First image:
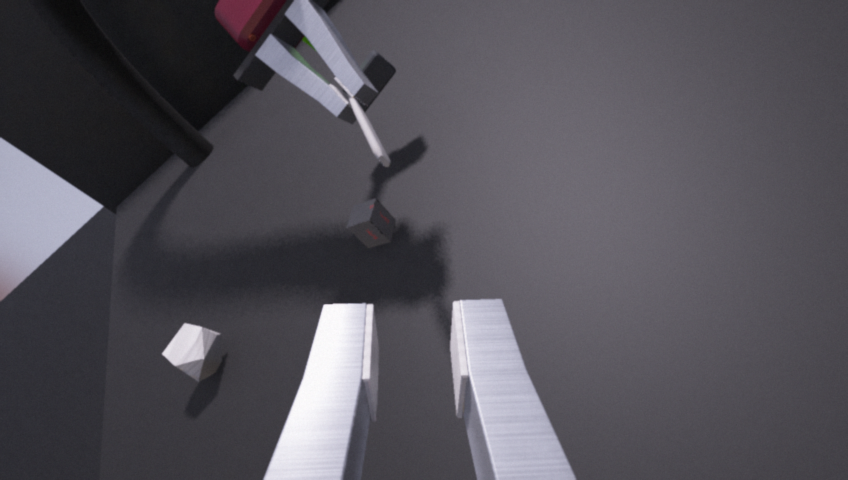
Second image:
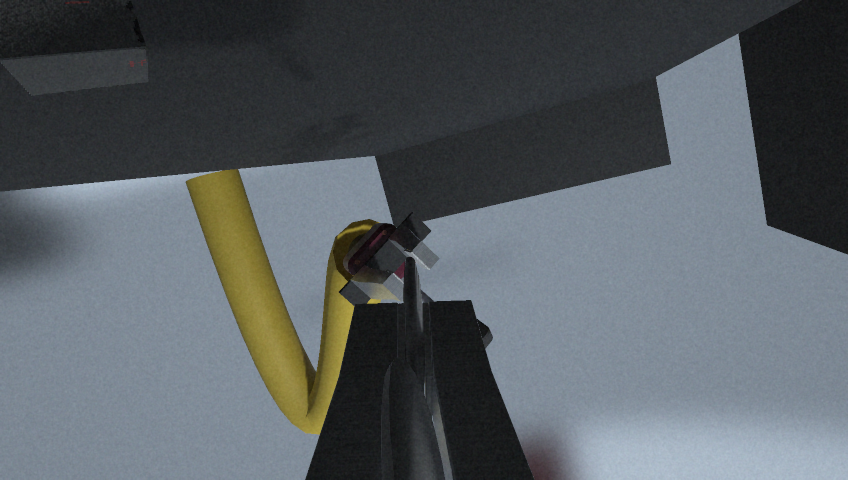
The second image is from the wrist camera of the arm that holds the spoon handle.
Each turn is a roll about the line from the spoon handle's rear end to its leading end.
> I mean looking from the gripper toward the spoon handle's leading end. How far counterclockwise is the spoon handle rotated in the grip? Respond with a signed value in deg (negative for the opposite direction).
13
